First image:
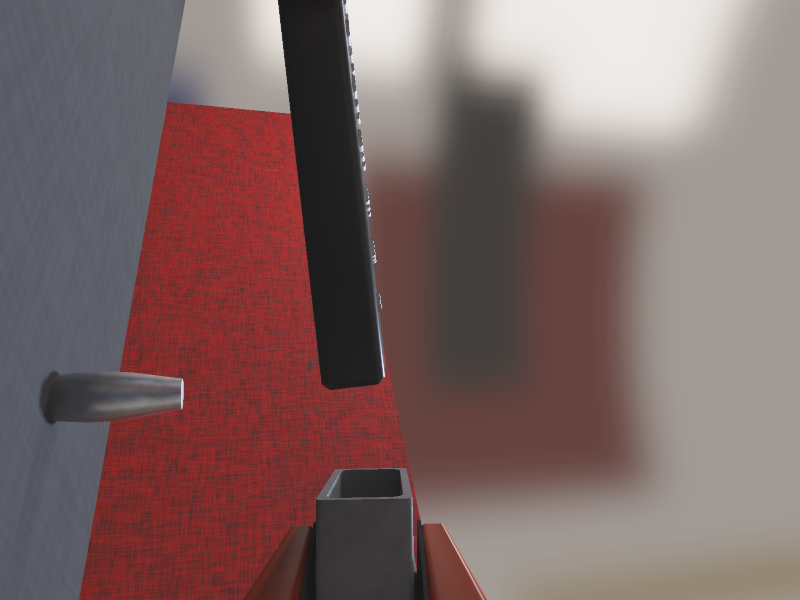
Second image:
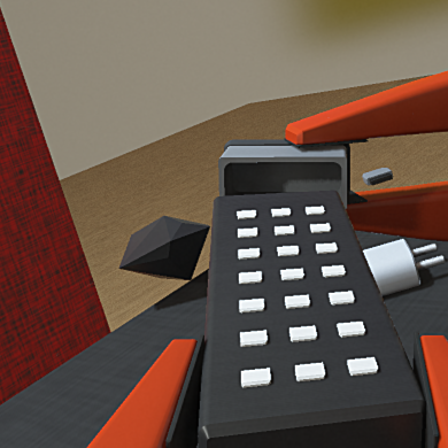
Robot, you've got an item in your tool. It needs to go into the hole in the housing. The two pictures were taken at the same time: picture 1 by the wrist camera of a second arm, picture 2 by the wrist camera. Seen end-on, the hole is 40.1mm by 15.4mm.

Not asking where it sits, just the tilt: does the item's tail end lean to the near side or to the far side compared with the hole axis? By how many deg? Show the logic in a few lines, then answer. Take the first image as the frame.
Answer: If it were straight, the item would be seen about 91° from end-on
It's seen about 83° from end-on
Its tail end leans 91 - 83 = 8° to the near side, so its leading end points to the far side
=> 8 deg to the near side

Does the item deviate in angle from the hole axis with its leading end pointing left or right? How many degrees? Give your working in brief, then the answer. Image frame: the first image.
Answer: Leading end at (357, 376)
50 mm back along its center line: (333, 167)
If it were straight, that would be at (357, 175)
The difference has a component of 22.3 px left
At about 4.11 px/mm, that's 22.3 / 4.11 = 5.4 mm
Its tail end leans asin(5.4 / 50) = 6° that way, so its leading end points right
=> 6 deg right

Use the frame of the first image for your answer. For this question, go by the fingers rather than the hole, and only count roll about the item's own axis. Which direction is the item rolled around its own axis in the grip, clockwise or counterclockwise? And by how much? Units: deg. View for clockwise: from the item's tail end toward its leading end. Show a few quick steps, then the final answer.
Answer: Across its leading end, its midline runs from (335, 378) to (379, 373)
Square in the fingers, that would run from (335, 378) to (379, 373)
So it's rolled about 0°
=> 0 deg

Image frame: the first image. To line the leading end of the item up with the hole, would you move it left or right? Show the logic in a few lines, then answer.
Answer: Leading end at (357, 376), hole at (368, 481)
Gap along the axis ≈ 24.2 mm
Pushed straight in, it lands at (358, 481)
Its miss has a component of 10.0 px left
Scale that way ≈ 4.32 px/mm
Offset = 10.0 / 4.32 = 2.3 mm
=> Right
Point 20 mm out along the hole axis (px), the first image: (367, 394)
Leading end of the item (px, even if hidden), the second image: (277, 211)
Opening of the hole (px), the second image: (283, 184)
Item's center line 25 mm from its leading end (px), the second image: (283, 248)
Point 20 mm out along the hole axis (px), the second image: (278, 200)
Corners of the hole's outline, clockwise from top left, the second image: (223, 162), (341, 161), (341, 205), (224, 206)
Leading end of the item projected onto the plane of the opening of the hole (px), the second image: (283, 190)

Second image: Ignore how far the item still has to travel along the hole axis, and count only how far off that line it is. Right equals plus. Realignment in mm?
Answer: -0.7 mm

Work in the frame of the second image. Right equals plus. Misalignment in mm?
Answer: 0.7 mm
